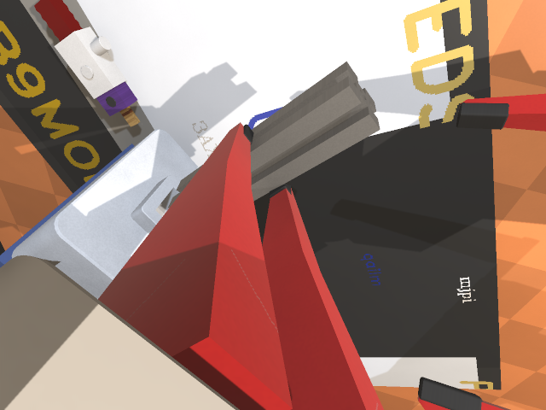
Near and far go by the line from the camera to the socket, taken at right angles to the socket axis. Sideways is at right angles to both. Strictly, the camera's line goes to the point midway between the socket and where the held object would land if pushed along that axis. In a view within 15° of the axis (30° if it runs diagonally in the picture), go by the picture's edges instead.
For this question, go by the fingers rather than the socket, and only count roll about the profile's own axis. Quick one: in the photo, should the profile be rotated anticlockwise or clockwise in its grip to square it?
It should be rotated clockwise in its grip.

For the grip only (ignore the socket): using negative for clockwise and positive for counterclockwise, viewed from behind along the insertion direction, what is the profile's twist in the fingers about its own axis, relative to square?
9°

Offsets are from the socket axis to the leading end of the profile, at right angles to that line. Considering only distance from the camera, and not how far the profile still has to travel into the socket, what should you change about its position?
Move it farther from the camera

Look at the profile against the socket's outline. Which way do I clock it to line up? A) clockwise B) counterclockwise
A

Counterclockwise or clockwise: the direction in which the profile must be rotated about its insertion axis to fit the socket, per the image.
clockwise

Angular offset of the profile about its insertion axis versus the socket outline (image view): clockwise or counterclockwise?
counterclockwise

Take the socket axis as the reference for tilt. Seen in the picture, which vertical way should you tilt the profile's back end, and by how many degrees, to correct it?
Down, 2°

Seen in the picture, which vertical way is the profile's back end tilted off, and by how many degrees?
Up, 2°

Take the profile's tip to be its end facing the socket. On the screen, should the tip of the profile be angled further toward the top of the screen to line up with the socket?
Yes
